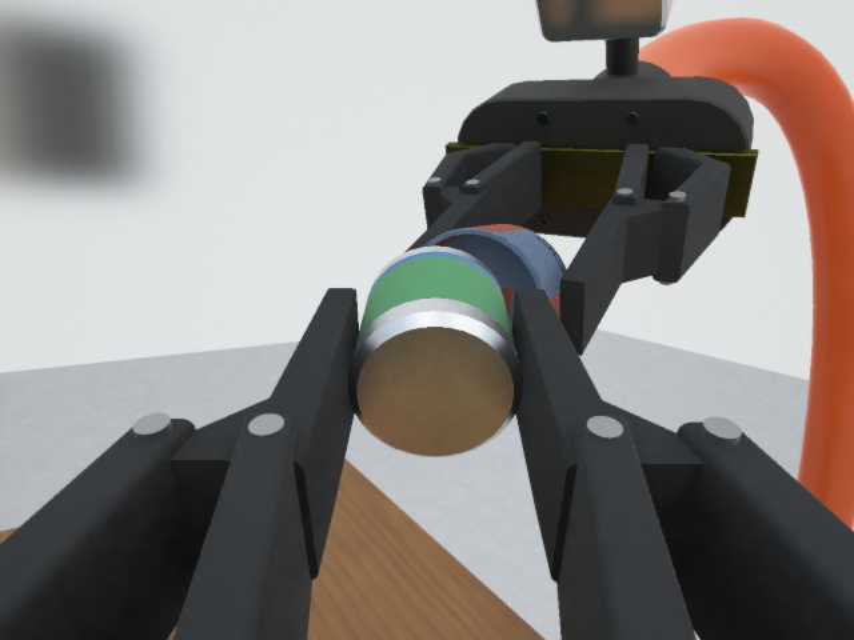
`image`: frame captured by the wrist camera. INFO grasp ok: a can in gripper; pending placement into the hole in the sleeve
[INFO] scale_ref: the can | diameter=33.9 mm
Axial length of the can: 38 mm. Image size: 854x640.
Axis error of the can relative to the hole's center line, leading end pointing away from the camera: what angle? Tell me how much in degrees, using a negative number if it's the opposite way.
19
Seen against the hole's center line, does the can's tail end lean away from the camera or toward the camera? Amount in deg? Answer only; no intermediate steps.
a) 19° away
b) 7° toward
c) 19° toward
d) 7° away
c
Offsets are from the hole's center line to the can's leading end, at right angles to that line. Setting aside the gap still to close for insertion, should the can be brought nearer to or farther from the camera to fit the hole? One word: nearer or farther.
nearer
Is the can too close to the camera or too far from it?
Too far
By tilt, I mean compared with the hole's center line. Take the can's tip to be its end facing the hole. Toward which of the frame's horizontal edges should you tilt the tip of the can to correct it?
Toward the bottom edge
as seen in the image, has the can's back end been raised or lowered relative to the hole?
it's been lowered.
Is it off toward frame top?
Yes
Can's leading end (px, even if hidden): (435,307)
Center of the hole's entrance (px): (469,308)
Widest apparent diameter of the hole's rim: 147 px
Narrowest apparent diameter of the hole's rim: 132 px
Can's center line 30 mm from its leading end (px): (435,372)
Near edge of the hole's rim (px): (535,283)
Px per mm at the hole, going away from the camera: 3.5
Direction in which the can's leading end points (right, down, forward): [0.01, -0.47, 0.88]
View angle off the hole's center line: 26°
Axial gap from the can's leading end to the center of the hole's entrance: 8.3 mm
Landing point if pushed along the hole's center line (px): (450,302)
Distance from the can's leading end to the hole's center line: 5.7 mm
